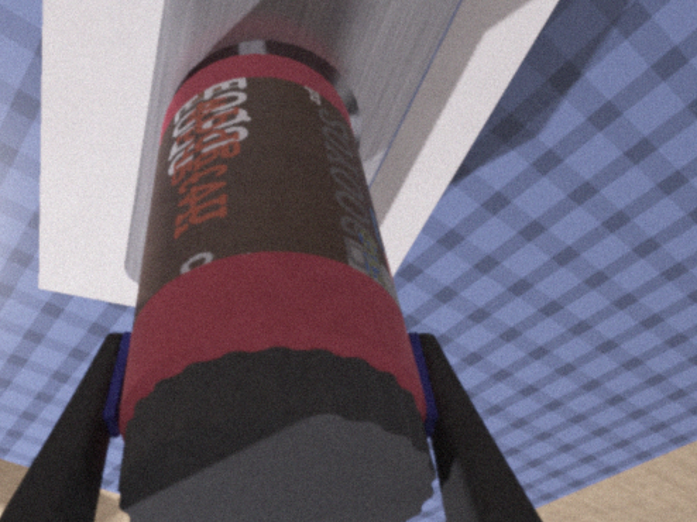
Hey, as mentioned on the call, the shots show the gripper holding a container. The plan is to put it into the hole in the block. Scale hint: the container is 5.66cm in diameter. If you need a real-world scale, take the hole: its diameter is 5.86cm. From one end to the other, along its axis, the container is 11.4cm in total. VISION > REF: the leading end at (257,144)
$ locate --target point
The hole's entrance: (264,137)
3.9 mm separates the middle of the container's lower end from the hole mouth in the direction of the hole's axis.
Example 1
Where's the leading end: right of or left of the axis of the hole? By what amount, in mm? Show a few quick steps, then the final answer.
Leading end at (257,144), hole at (264,137)
Gap along the axis ≈ 3.9 mm
Pushed straight in, it lands at (257,138)
Its miss has a component of 7.2 px left
Scale that way ≈ 3.3 px/mm
Offset = 7.2 / 3.3 = 2.2 mm
Final answer: Left, 2.2 mm
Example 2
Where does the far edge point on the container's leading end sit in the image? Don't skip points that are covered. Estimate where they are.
(256,215)
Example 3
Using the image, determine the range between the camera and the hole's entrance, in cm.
19.2 cm
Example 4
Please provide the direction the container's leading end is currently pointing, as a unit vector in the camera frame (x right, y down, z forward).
[-0.05, -0.73, 0.68]
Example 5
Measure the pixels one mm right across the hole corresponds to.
3.3
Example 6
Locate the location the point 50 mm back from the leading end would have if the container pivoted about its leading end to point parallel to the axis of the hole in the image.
(253,256)
